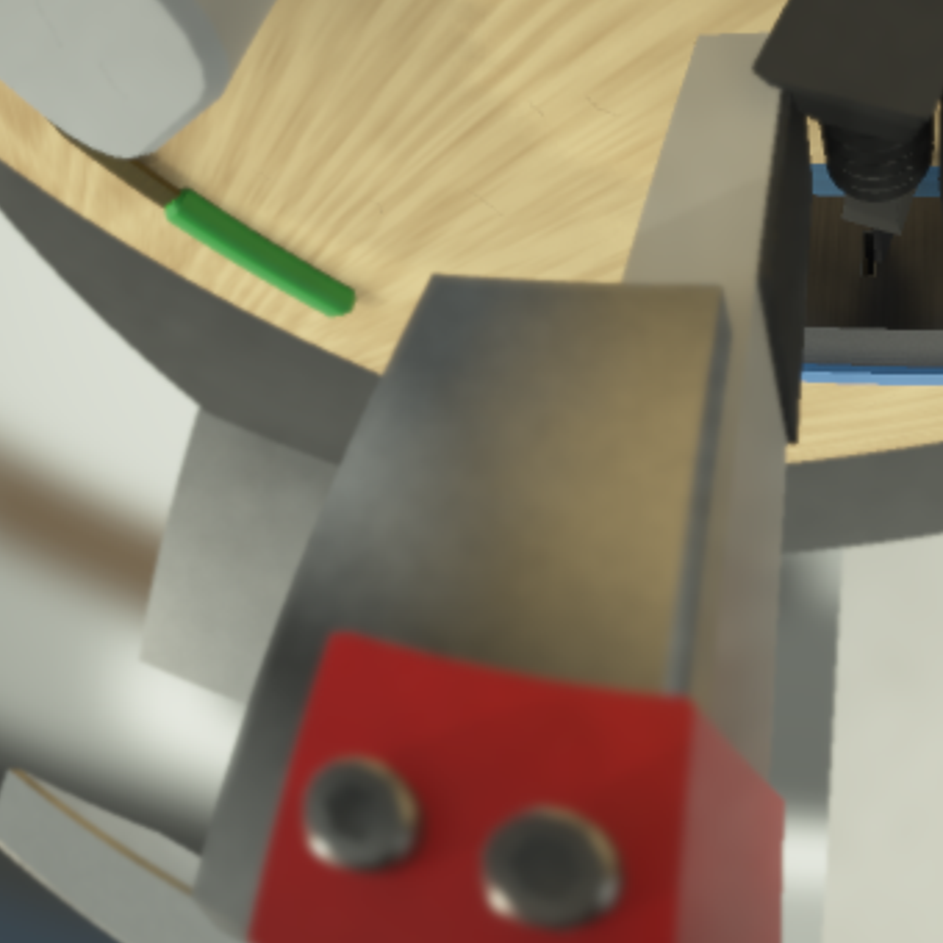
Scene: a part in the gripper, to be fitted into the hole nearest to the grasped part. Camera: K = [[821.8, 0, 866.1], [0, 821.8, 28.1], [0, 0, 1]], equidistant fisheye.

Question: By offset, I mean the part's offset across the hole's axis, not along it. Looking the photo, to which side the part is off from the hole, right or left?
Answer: Right

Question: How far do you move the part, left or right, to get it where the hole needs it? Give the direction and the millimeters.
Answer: 2.4 mm left

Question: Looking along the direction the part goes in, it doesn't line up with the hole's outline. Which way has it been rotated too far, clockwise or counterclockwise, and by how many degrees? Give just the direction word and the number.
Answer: clockwise 16.6

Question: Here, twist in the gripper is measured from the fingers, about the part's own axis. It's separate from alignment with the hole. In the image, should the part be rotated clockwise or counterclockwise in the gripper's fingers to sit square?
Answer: counterclockwise

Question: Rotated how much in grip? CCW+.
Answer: -20.2°
